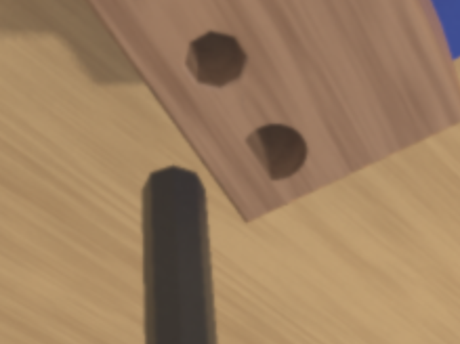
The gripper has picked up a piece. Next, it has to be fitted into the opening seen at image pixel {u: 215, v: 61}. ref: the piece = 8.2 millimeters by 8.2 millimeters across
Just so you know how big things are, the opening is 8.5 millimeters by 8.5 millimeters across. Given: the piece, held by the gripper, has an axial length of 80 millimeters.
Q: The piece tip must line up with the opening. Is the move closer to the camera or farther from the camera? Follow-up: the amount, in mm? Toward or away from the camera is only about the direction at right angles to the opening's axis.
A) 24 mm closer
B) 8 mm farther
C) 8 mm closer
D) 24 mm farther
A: C
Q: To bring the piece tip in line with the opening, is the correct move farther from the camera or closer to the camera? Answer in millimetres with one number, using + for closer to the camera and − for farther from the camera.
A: 8
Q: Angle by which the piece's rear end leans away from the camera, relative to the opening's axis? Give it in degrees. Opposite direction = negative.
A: 6
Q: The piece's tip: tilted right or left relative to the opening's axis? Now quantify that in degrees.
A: 3° left
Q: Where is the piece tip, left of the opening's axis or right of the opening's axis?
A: Left
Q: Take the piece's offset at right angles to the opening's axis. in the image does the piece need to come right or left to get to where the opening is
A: right
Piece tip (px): (173, 189)
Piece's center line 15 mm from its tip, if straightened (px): (170, 260)
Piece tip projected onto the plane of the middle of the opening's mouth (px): (177, 106)
